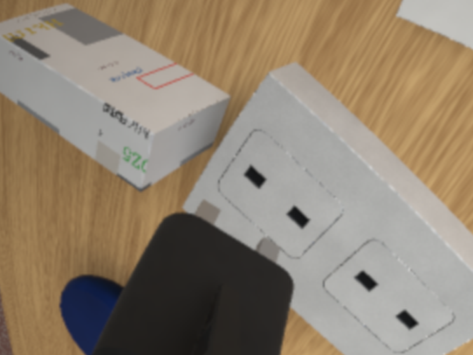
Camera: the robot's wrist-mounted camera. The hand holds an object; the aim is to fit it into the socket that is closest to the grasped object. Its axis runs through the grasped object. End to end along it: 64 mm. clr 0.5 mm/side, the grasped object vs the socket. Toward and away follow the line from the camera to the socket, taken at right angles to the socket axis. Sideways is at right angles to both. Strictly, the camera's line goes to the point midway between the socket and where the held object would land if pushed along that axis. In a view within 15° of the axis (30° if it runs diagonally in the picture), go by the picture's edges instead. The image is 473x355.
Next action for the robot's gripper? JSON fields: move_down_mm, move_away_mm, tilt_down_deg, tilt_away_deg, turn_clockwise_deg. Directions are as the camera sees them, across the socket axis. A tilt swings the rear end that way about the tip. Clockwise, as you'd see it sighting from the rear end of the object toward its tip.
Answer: {"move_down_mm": 0.7, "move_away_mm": 7.8, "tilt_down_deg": -16, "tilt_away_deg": 9, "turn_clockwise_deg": -1}
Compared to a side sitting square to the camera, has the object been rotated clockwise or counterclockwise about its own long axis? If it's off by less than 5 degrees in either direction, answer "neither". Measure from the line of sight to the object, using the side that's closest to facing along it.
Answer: Clockwise
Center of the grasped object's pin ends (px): (239, 226)
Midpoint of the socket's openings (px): (276, 197)
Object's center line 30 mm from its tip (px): (213, 294)
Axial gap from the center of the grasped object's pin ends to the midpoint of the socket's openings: 32.2 mm
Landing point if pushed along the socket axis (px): (288, 184)
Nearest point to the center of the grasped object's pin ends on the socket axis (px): (228, 240)
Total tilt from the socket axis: 18 degrees
